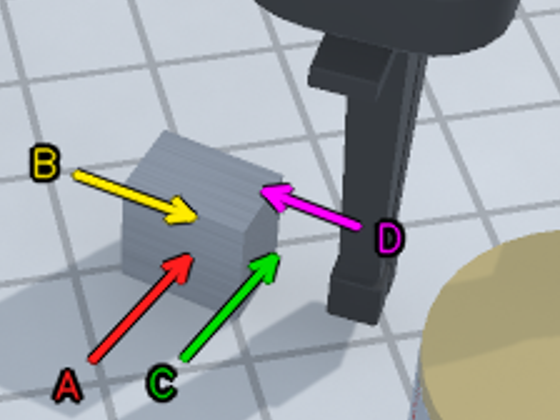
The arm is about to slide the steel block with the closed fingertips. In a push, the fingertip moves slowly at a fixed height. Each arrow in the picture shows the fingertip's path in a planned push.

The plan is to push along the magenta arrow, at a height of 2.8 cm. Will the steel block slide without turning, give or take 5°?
No.
